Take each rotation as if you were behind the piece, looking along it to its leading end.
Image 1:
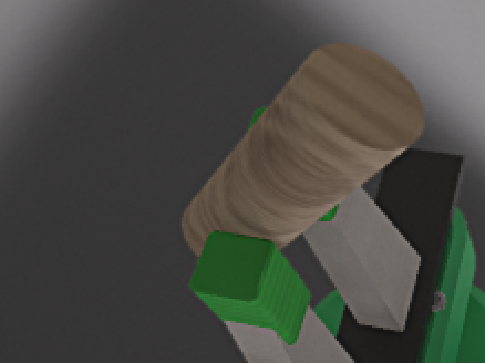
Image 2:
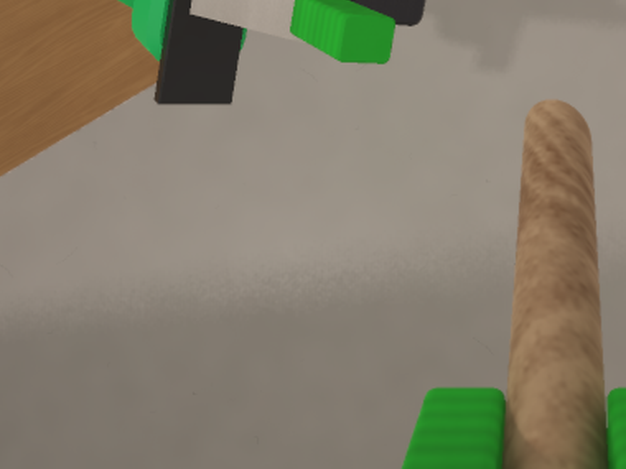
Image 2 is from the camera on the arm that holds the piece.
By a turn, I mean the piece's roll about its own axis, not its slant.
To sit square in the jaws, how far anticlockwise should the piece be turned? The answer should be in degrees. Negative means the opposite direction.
-14

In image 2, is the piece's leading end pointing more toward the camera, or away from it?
Away
